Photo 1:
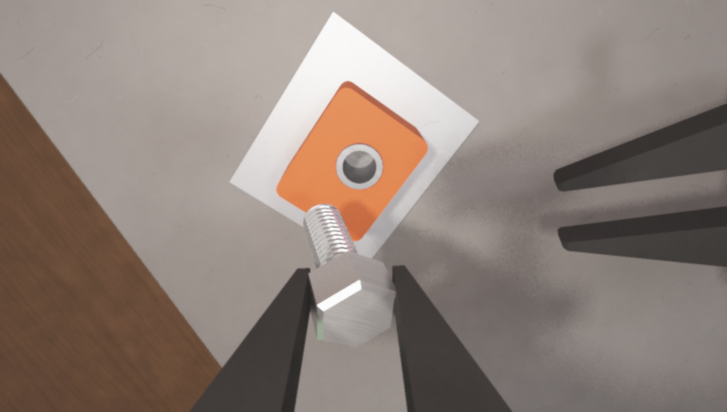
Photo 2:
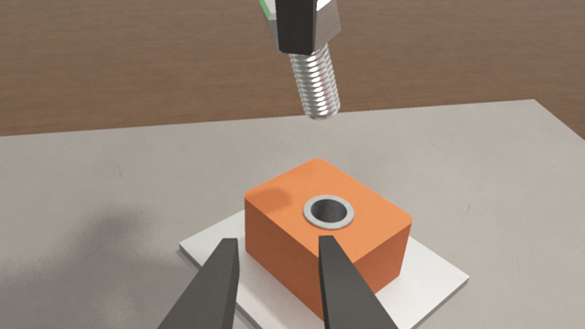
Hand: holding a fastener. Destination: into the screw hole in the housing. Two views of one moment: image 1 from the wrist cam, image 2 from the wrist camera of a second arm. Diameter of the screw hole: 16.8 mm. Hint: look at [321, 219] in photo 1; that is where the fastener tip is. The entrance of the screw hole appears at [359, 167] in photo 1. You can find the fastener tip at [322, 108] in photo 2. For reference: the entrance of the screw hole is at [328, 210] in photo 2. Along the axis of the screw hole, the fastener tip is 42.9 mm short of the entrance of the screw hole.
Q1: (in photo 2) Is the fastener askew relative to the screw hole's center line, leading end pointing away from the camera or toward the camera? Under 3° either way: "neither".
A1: away
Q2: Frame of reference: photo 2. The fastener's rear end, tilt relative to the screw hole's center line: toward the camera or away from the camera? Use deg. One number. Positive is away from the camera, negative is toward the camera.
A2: -14
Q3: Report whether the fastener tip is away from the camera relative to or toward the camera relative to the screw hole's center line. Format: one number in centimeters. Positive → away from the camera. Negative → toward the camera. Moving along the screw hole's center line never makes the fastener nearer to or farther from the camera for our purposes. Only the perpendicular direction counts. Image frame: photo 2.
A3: +1.66
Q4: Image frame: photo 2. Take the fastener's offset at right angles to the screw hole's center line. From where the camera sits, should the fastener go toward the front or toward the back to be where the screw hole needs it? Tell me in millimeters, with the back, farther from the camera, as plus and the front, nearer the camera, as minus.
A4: -16.6 mm
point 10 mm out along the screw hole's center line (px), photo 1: [359, 173]
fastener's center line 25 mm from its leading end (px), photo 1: [335, 257]
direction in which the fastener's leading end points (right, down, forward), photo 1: [-0.28, -0.53, 0.80]
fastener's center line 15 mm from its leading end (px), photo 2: [316, 81]
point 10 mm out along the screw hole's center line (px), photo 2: [330, 193]
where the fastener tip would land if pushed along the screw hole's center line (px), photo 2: [315, 186]
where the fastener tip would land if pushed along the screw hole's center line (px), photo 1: [328, 185]
